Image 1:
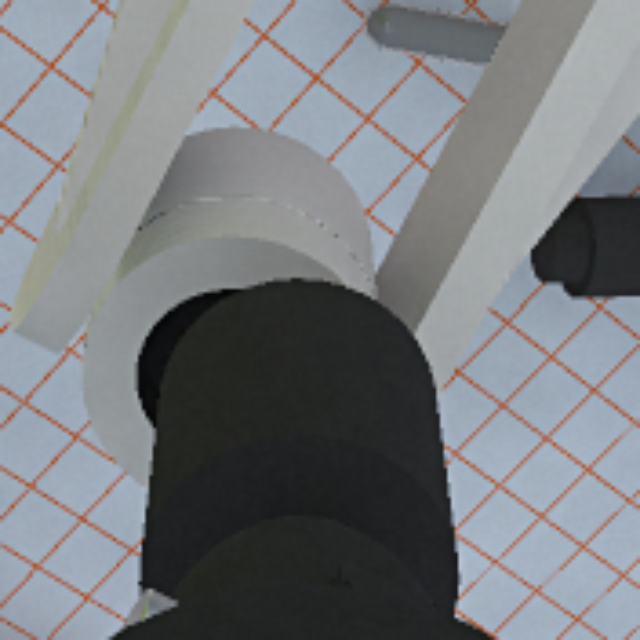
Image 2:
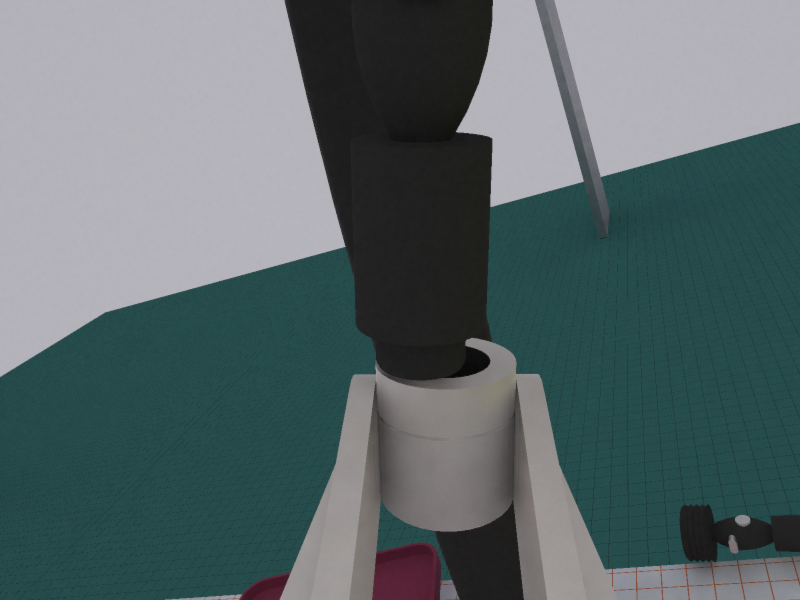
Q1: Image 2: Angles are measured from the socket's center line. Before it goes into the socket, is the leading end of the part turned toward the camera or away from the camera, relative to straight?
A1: away
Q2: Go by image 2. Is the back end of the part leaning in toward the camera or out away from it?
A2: toward
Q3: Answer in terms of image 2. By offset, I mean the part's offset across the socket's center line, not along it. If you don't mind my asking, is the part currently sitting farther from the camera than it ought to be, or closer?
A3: closer
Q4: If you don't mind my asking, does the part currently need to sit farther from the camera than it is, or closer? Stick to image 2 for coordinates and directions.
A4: farther
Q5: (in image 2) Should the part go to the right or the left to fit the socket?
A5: It should go to the right.
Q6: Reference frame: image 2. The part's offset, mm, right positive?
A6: -4 mm
